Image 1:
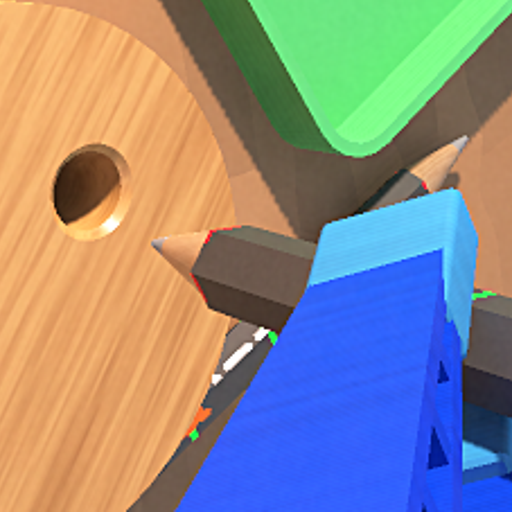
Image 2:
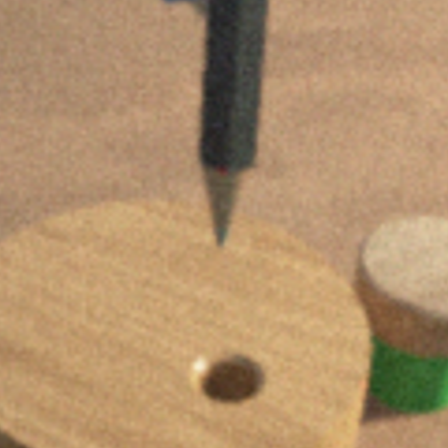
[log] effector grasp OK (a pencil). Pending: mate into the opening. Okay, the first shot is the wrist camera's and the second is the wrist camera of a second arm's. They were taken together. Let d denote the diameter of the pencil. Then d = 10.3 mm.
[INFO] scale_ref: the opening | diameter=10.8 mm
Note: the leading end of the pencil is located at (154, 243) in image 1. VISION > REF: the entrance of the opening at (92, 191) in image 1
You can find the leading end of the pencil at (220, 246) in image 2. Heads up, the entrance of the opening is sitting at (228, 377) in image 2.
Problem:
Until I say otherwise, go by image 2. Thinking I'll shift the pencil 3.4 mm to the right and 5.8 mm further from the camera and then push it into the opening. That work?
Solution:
Not yet. That move goes the wrong way. Swing the pencil's back end 4 degrees nearer to the camera, pivoting on its leading end. Move the pencil 3.4 mm to the right and 5.8 mm nearer to the camera. Then guide it straight in.
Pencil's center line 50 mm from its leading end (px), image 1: (406, 323)
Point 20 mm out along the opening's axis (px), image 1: (177, 210)
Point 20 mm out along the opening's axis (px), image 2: (237, 289)
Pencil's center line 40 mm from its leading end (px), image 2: (235, 25)
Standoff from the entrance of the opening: 24.0 mm
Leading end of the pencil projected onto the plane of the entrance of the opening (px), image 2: (211, 352)
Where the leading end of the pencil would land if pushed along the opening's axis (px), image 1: (52, 218)
